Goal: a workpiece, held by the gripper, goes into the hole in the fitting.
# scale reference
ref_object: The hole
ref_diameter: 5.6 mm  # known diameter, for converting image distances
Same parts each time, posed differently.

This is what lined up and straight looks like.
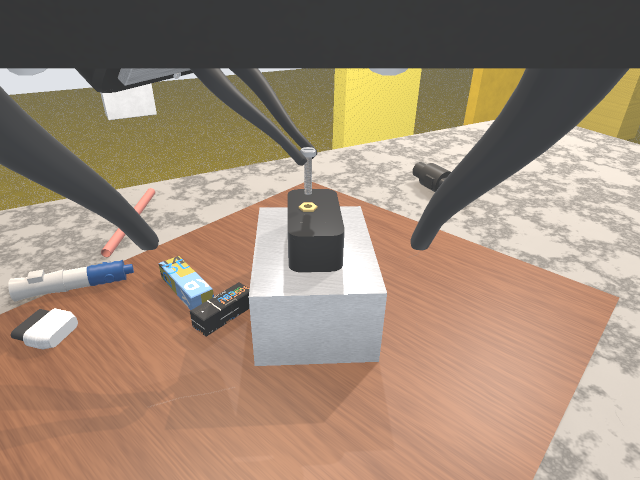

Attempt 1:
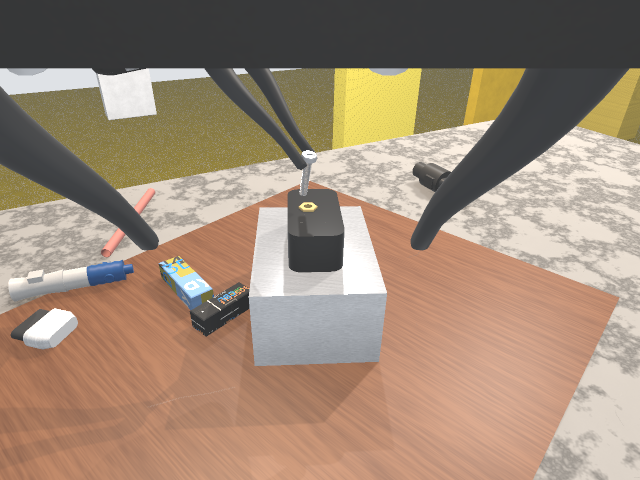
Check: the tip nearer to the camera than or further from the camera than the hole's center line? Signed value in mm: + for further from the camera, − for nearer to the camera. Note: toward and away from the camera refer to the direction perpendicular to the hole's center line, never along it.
-1.1

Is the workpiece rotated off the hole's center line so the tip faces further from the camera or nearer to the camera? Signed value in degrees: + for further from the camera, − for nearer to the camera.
11
